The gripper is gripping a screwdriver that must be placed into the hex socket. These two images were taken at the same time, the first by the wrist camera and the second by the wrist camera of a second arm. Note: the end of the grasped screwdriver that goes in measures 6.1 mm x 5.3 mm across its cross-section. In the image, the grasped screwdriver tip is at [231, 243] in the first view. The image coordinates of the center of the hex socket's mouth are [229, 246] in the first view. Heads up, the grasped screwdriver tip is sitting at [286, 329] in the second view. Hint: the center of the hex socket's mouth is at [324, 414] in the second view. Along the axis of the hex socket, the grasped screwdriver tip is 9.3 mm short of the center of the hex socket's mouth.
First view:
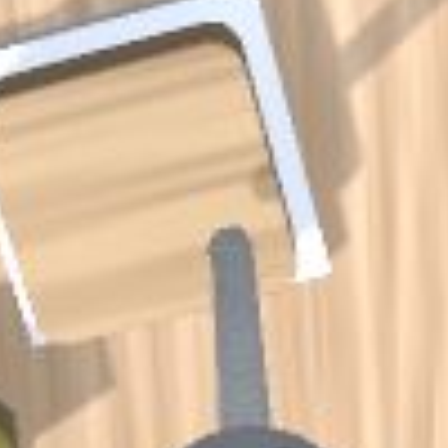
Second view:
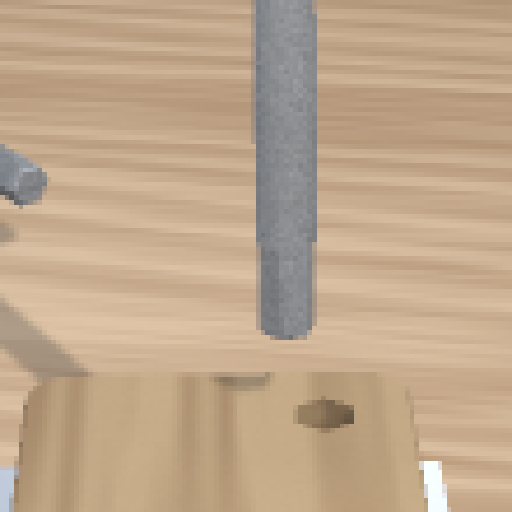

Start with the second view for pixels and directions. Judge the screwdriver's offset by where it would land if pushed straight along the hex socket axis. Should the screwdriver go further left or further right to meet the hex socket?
right

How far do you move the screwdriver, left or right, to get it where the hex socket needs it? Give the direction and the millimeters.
3.9 mm right

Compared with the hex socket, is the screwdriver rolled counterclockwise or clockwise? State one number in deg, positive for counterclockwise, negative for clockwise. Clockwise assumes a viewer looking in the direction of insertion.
-13

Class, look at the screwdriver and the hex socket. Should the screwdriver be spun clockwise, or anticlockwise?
anticlockwise

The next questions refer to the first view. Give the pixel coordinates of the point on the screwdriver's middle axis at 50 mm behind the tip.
[242, 387]

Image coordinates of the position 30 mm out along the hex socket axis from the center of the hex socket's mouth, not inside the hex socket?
[235, 323]

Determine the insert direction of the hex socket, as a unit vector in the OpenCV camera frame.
[0.07, -0.49, 0.87]

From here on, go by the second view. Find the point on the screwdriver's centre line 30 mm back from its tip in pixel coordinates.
[284, 56]

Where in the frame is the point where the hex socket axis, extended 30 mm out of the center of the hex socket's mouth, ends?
[324, 146]

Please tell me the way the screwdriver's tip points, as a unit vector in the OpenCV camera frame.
[0.02, 0.95, 0.32]

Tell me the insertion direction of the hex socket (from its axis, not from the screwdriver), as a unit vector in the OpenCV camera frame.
[0.02, 0.95, 0.32]

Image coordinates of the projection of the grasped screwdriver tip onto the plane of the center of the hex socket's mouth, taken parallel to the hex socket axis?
[287, 410]

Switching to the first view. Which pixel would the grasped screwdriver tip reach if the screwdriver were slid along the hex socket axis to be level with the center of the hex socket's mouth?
[229, 221]
